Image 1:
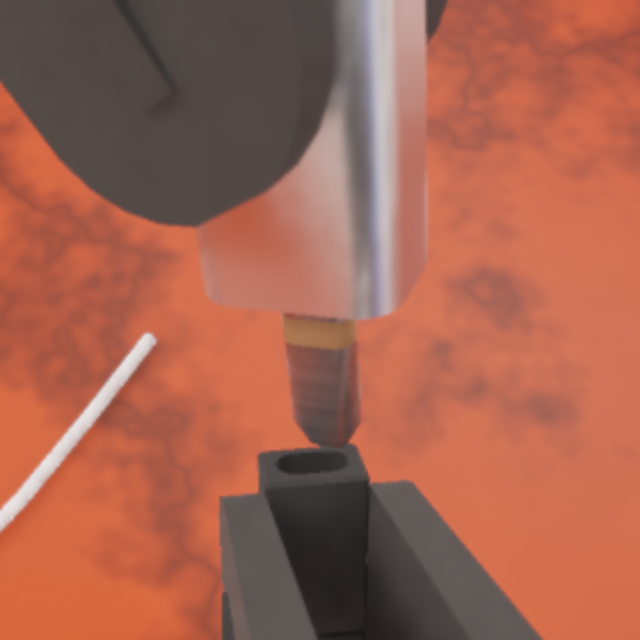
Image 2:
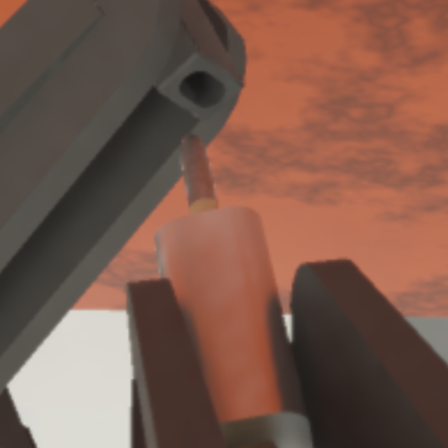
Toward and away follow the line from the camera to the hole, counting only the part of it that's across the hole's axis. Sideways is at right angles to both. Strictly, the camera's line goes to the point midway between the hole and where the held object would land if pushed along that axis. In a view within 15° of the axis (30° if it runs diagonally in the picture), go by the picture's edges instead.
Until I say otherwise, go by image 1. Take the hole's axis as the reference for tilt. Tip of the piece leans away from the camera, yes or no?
Yes
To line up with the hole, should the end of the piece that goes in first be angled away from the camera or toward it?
toward
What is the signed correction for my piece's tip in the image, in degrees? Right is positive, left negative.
-4°
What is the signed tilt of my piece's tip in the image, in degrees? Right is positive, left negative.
4°
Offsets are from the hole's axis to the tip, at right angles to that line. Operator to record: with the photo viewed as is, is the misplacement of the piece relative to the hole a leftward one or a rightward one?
Rightward
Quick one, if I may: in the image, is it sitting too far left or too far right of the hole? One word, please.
right
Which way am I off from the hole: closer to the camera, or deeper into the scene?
Closer to the camera.
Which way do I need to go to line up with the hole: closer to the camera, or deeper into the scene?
Deeper into the scene.
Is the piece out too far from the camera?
No
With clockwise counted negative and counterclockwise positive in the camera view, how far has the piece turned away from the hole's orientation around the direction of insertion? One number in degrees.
-30°
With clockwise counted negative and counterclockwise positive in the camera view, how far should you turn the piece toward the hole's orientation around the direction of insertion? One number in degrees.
+30°
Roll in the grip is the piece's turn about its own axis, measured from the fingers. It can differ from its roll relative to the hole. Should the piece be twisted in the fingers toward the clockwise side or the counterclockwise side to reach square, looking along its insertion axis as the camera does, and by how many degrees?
the clockwise side, 10 degrees
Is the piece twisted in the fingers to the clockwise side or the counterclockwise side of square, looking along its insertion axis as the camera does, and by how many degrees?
the counterclockwise side, 10 degrees
